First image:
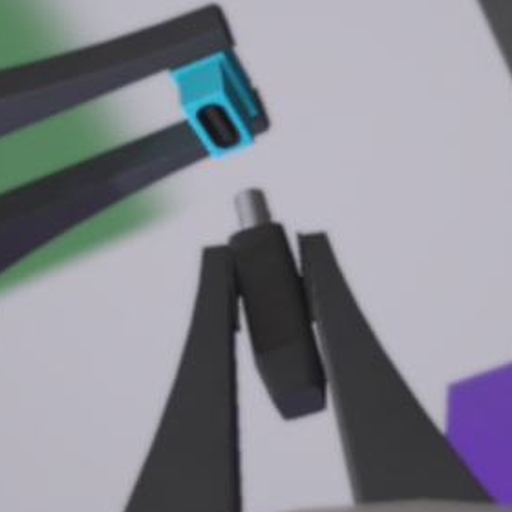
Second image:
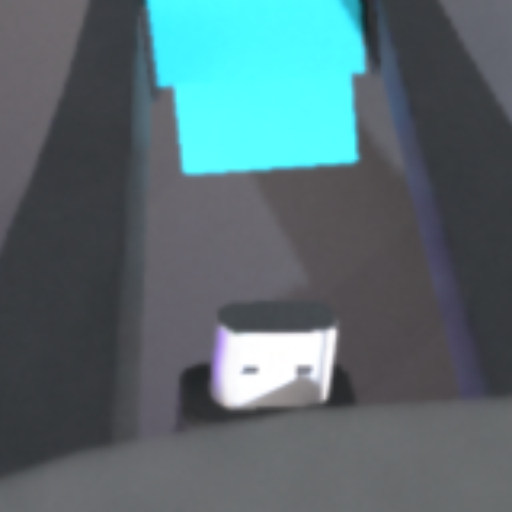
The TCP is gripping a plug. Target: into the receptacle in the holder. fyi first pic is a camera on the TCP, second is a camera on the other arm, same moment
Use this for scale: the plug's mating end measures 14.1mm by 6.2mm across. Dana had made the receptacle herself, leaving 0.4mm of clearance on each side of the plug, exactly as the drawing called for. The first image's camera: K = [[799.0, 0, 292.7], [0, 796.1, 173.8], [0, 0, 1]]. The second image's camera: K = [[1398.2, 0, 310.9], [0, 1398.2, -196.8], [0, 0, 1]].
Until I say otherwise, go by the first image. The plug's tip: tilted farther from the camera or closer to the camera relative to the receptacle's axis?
Closer
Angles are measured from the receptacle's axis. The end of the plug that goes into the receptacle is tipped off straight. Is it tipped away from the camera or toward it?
toward
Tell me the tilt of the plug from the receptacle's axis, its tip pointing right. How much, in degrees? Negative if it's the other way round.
-4
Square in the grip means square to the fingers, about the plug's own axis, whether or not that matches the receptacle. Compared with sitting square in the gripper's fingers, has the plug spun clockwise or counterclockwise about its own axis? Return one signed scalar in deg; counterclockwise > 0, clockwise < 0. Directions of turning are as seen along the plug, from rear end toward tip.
7
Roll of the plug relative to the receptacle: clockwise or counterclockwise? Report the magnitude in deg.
Clockwise, 9°
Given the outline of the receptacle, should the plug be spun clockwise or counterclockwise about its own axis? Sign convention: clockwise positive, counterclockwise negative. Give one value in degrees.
-9
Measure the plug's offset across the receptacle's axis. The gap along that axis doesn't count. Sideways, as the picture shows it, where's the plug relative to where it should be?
Too far right
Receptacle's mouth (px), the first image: (219, 126)
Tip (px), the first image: (253, 206)
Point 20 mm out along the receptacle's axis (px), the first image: (228, 192)
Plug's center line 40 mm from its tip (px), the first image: (298, 395)
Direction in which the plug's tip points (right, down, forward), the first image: [-0.22, -0.81, 0.54]
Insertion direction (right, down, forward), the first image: [-0.16, -0.72, 0.68]
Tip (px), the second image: (277, 316)
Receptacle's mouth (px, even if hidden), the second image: (271, 144)
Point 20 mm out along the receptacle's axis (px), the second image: (287, 304)
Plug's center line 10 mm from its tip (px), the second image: (269, 389)
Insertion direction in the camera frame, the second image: [-0.08, -0.96, -0.27]
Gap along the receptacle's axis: 25 mm
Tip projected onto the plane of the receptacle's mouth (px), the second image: (258, 126)
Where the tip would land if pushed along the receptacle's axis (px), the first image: (239, 124)
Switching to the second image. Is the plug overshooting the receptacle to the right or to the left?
left
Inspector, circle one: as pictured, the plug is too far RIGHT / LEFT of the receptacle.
Left
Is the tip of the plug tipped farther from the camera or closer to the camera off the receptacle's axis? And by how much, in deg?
Closer, 1°
